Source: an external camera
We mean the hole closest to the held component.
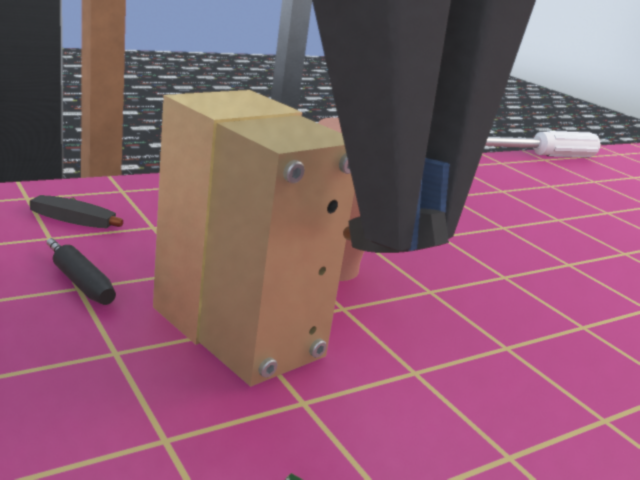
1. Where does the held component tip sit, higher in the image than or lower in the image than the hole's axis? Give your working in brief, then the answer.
Leading end at (347, 233), hole at (332, 206)
Gap along the axis ≈ 6.0 mm
Pushed straight in, it lands at (333, 225)
Its miss has a component of 16.3 px toward the bottom of the picture
Scale that way ≈ 3.34 px/mm
Offset = 16.3 / 3.34 = 4.9 mm
Final answer: Lower
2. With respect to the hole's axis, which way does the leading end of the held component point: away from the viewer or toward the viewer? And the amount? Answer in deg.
24 degrees away
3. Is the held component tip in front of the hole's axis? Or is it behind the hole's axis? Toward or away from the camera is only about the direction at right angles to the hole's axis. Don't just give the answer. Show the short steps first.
Leading end at (347, 233), hole at (332, 206)
Gap along the axis ≈ 6.0 mm
Pushed straight in, it lands at (333, 225)
Its miss has a component of 9.8 px away from the viewer
Scale that way ≈ 2.11 px/mm
Offset = 9.8 / 2.11 = 4.6 mm
Final answer: Behind
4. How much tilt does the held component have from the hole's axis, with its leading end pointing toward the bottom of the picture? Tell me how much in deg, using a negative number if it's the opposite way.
17
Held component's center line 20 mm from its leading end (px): (386, 231)
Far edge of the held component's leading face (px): (351, 234)
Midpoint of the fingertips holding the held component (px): (409, 241)
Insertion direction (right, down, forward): [-0.66, -0.39, 0.64]
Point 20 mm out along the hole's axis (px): (381, 232)
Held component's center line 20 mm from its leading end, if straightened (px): (396, 261)
